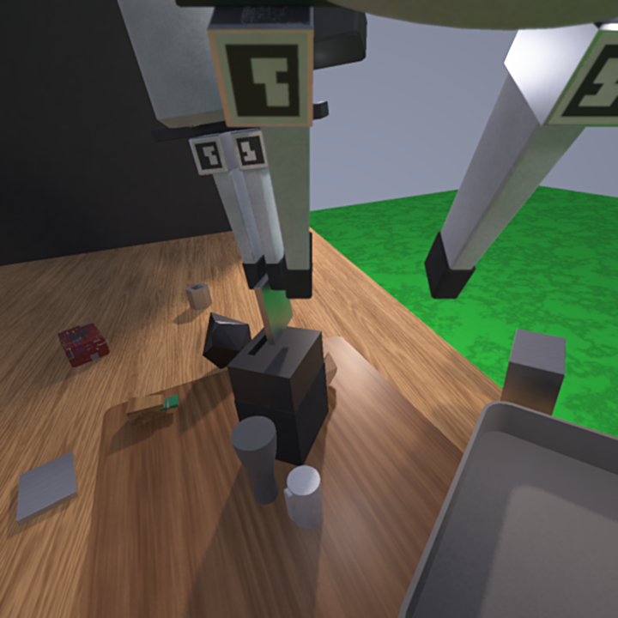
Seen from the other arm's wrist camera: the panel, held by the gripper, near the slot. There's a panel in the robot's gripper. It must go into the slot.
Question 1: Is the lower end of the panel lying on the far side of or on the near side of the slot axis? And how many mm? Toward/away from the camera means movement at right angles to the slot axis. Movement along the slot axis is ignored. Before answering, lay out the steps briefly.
Bottom at (281, 329), slot at (263, 341)
Gap along the axis ≈ 10.4 mm
Pushed straight in, it lands at (283, 342)
Its miss has a component of 4.8 px to the near side
Scale that way ≈ 0.78 px/mm
Offset = 4.8 / 0.78 = 6.2 mm
Final answer: Near side, 6.2 mm

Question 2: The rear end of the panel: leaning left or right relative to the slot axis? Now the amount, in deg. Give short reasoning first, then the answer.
Bottom at (281, 329)
20 mm back along its center line: (275, 304)
If it were straight, that would be at (277, 303)
The difference has a component of 2.4 px left
At about 1.57 px/mm, that's 2.4 / 1.57 = 1.5 mm
Its rear end leans asin(1.5 / 20) = 4° that way, so its bottom points right
Final answer: Left, 4°

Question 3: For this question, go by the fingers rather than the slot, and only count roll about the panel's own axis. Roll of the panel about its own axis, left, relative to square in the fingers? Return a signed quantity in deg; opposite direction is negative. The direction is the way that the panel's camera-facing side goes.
1

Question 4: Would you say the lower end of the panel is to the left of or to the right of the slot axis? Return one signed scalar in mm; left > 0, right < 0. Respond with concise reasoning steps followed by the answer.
Bottom at (281, 329), slot at (263, 341)
Gap along the axis ≈ 10.4 mm
Pushed straight in, it lands at (283, 342)
Its miss has a component of 19.9 px right
Scale that way ≈ 1.46 px/mm
Offset = 19.9 / 1.46 = 13.6 mm
Final answer: -13.6

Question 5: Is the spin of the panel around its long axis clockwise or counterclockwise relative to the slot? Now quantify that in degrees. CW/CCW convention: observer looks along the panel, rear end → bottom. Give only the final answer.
Counterclockwise, 3°

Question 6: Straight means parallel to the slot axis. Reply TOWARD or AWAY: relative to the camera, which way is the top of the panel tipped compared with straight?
TOWARD
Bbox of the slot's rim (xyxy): [247, 328, 277, 355]
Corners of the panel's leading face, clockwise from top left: (287, 315), (293, 316), (275, 345), (268, 344)
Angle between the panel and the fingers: 0°
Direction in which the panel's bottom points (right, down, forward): [0.15, 0.84, 0.53]
